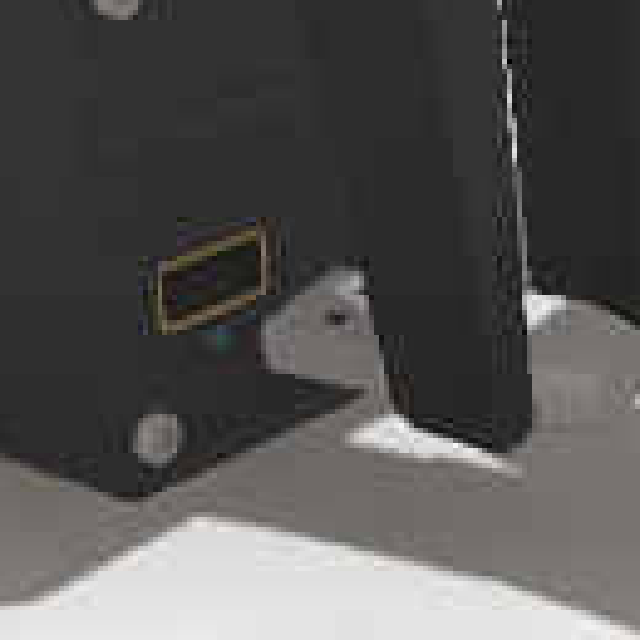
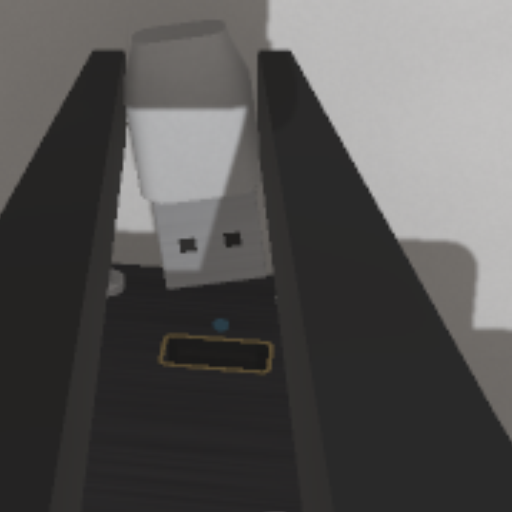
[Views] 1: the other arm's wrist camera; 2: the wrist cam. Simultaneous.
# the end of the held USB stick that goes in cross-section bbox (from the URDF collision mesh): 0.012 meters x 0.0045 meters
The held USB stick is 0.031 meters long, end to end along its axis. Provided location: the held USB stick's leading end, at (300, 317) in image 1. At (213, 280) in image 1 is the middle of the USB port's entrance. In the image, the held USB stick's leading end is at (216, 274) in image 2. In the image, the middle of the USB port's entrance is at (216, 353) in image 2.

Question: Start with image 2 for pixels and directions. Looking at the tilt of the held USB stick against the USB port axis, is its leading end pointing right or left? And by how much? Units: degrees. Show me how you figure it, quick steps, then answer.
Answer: Leading end at (216, 274)
30 mm back along its center line: (180, 43)
If it were straight, that would be at (218, 43)
The difference has a component of 38.0 px left
At about 8.9 px/mm, that's 38.0 / 8.9 = 4.3 mm
Its rear end leans asin(4.3 / 30) = 8° that way, so its leading end points right
=> right, 8 deg

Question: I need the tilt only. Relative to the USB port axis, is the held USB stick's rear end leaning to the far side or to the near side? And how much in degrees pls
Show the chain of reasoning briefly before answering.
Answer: If it were straight, the held USB stick would be seen about 56° from end-on
It's seen about 58° from end-on
Its rear end leans 58 - 56 = 2° to the far side, so its leading end points to the near side
=> far side, 2 deg

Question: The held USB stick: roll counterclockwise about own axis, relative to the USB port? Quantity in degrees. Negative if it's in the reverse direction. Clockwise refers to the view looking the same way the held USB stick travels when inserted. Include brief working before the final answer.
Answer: Across its leading end, its midline runs from (167, 280) to (266, 267)
Matched to the USB port, that would run from (167, 276) to (266, 271)
So it's rolled about 7° counterclockwise
=> 7

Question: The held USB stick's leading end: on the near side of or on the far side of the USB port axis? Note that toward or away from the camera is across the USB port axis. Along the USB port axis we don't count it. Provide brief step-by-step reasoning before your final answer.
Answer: Image 2: leading end at (216, 274), USB port at (216, 353)
Image 1: leading end at (300, 317), USB port at (213, 280)
Let g be the gap along the axis, d the offset away from image 2's camera, and s the offset to the right in image 2
s ≈ -0.1 mm
In image 2 it looks 9.0 mm out along the axis: 0.8 g + 0.61 d = 9.0
In image 1 it looks 1.1 mm across the axis (down is positive): 0.85 d + 0.53 s = 1.1
Solving: g = 10.2 mm, d = 1.4 mm
=> far side

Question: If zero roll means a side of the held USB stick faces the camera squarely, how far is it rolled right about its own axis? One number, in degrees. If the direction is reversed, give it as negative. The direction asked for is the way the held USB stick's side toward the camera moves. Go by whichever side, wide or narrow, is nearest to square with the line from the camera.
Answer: -4
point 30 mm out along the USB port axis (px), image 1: (475, 351)
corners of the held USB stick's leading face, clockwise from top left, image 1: (258, 323), (335, 265), (340, 311), (265, 370)
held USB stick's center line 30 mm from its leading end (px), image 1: (607, 378)
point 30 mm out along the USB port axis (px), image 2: (218, 131)
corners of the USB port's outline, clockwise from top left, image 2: (168, 336), (269, 344), (266, 371), (162, 362)
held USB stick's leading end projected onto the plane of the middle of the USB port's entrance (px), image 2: (216, 346)
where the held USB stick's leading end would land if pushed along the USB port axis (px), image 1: (215, 293)

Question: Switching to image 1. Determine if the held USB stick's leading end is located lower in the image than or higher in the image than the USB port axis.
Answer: lower

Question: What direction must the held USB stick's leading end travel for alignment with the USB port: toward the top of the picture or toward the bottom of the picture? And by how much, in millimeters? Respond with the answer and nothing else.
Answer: up, 1.1 mm
